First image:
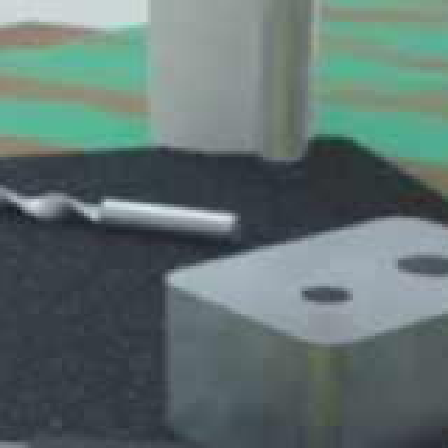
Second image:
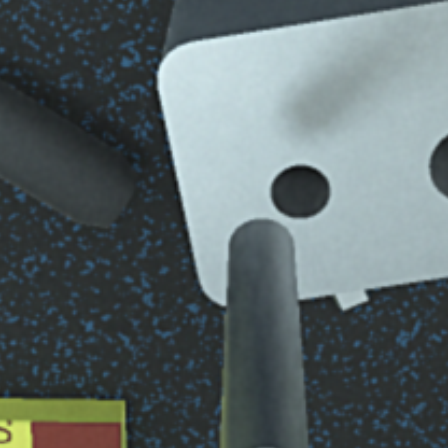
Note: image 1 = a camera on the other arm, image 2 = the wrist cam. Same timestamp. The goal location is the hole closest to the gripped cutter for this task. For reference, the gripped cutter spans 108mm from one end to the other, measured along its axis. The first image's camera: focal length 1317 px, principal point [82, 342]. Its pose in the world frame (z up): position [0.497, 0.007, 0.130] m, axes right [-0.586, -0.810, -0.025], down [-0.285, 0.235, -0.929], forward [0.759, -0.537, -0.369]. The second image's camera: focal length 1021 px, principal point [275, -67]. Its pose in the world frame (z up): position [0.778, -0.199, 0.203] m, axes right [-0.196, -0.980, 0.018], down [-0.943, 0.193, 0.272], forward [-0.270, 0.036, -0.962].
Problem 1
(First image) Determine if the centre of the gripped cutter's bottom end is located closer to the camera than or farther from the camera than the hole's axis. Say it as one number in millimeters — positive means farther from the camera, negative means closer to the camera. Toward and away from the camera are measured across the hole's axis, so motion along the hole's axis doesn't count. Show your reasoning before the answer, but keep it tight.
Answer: The first image: leading end at [281, 156], hole at [326, 294]
The second image: leading end at [261, 243], hole at [300, 192]
Let g be the gap along the axis, d the offset away from the first image's camera, and s the offset to the right in the first image
s ≈ -10.5 mm
In the first image it looks 28.2 mm out along the axis: 0.94 g + 0.33 d + 0.01 s = 28.2
In the second image it looks 7.3 mm out along the axis: 0.5 g - 0.68 d + 0.54 s = 7.3
Solving: g = 29.3 mm, d = 2.4 mm
=> +2.4
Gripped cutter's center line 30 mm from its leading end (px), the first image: [286, 8]
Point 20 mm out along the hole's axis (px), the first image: [330, 203]
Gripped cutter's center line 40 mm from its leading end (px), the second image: [264, 436]
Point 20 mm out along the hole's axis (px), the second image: [305, 254]
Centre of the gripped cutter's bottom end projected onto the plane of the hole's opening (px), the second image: [260, 153]
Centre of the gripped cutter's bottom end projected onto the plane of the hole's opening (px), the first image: [276, 289]
